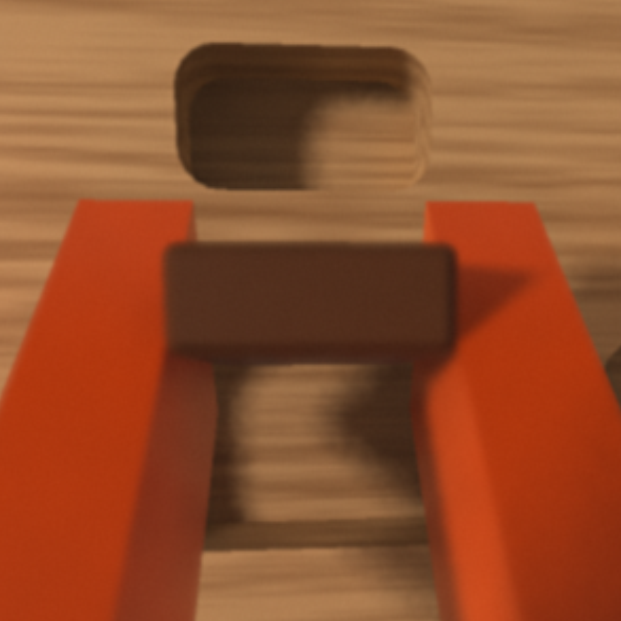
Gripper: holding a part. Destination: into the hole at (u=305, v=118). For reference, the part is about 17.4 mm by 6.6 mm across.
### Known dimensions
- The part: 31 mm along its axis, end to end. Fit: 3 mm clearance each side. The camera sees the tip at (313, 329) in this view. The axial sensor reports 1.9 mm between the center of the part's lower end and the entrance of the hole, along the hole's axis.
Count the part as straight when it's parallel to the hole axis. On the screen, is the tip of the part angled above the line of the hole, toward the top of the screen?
No
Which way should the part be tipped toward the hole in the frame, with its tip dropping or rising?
rising
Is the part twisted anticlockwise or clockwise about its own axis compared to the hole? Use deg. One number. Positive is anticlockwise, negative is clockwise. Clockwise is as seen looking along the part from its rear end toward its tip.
0
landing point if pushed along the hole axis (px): (312, 328)
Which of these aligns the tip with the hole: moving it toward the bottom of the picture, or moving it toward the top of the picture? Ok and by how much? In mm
up, 18.8 mm
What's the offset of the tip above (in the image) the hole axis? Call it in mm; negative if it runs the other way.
-18.8
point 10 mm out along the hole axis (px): (307, 92)
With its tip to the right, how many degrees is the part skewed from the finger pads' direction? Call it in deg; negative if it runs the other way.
0
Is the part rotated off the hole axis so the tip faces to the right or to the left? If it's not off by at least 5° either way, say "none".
none
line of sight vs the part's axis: 3°
